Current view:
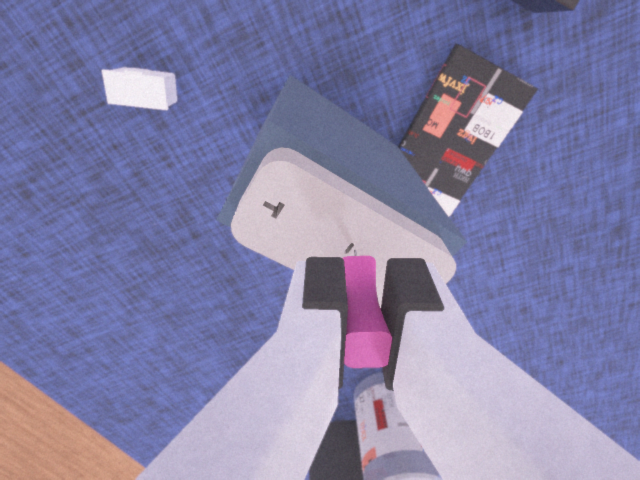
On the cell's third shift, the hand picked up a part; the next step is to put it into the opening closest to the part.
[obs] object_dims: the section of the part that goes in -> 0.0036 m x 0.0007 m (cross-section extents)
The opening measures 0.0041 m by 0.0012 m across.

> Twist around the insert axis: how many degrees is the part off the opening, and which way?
35°, counterclockwise
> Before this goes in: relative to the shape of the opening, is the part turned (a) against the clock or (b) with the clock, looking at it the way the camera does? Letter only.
a
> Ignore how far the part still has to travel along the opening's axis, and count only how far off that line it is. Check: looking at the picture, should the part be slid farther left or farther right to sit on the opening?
Farther left
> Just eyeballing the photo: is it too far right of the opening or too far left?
It's too far right.
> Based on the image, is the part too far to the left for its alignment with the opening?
No
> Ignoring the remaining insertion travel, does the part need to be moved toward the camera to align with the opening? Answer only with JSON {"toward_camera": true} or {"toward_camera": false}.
{"toward_camera": true}
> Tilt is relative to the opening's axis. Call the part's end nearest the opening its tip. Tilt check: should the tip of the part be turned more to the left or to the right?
left
